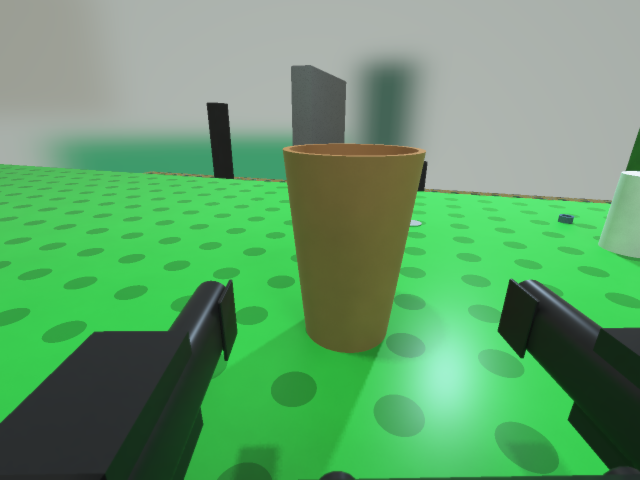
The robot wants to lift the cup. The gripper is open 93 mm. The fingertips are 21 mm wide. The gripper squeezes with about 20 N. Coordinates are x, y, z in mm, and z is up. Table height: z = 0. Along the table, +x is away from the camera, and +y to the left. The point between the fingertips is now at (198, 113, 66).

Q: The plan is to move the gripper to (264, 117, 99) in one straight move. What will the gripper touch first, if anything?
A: Nothing

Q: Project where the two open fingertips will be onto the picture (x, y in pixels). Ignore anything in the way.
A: (253, 176) and (438, 177)
